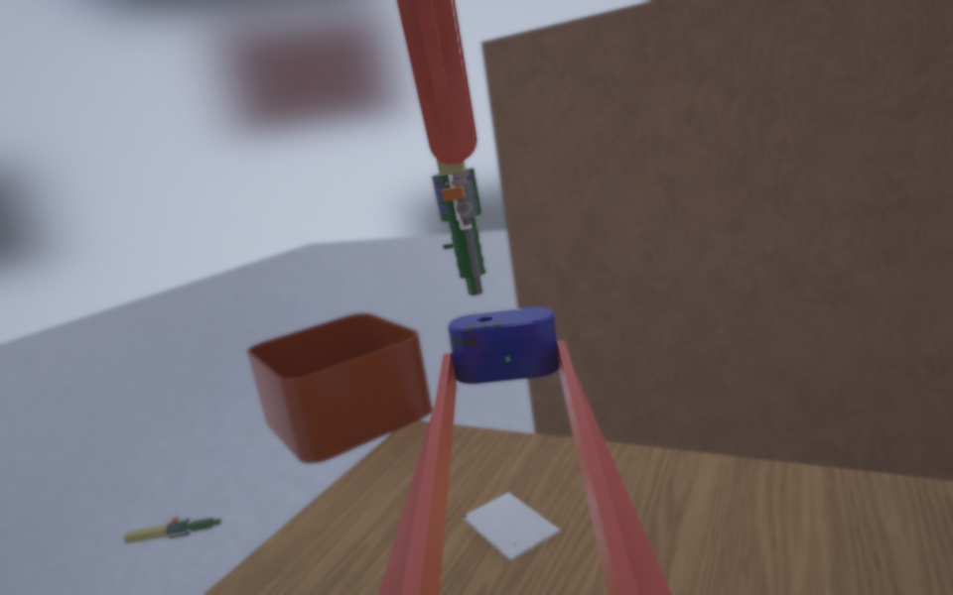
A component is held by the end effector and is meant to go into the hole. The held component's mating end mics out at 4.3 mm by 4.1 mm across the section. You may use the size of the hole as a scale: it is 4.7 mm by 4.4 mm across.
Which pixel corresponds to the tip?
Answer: (476, 293)
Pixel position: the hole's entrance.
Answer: (484, 319)
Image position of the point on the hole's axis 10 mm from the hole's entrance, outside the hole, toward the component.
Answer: (480, 285)
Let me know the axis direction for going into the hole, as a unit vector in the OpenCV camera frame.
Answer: [0.13, 0.95, 0.27]
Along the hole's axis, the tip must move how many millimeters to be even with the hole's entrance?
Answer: 7.6 mm
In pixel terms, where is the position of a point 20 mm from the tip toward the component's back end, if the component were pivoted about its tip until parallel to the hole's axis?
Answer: (466, 222)
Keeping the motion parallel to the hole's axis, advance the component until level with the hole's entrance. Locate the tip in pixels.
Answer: (479, 319)
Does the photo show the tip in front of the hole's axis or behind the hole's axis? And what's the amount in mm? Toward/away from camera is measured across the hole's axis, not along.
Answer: Behind, 0.3 mm
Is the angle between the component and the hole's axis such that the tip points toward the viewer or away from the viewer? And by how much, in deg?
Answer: Away, 0.9 deg
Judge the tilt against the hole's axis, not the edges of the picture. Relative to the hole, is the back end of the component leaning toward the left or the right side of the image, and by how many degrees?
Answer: Toward the left side, 3.1 degrees
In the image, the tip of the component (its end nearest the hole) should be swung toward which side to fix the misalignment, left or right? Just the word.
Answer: left
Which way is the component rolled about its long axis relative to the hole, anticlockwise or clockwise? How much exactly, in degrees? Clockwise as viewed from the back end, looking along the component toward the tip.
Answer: Can't tell exactly from this view: somewhere between 10.0 deg clockwise and 20.0 deg anticlockwise. I'd look again from closer, or from another side.
